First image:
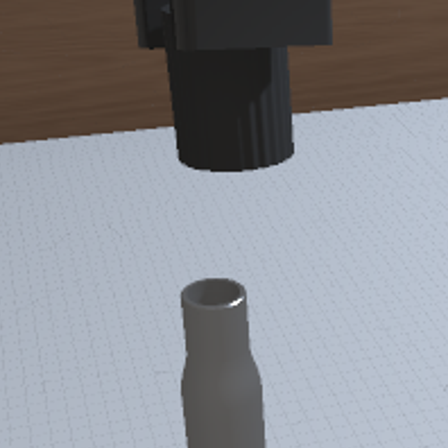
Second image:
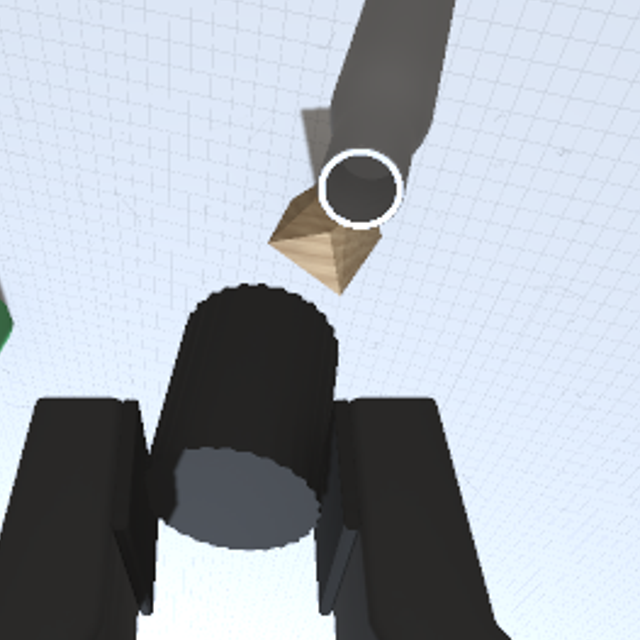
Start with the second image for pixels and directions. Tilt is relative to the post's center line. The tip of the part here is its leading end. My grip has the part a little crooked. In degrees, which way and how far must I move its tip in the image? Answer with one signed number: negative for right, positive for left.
-5.1°
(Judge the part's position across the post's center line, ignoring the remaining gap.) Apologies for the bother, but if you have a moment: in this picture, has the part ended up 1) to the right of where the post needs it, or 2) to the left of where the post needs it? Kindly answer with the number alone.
2
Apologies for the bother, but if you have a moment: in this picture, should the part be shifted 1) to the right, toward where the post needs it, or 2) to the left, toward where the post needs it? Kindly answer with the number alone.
1
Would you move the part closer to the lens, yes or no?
Yes
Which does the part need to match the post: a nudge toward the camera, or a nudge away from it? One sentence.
It needs a nudge toward the camera.
